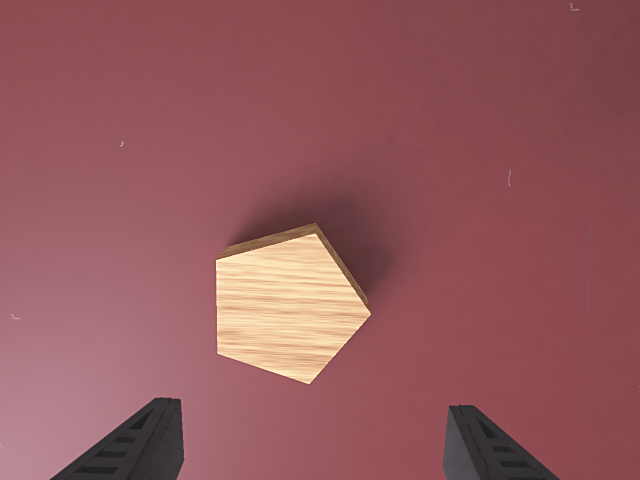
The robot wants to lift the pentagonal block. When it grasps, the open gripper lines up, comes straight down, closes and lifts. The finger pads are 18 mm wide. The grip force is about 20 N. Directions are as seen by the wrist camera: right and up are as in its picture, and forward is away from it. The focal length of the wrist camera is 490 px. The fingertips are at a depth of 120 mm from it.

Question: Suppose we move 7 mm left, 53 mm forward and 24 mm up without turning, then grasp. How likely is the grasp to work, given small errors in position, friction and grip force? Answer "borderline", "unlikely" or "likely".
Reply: likely

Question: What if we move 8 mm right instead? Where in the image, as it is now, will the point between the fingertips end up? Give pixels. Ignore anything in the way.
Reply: (347, 432)

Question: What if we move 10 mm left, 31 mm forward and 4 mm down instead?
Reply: (283, 407)
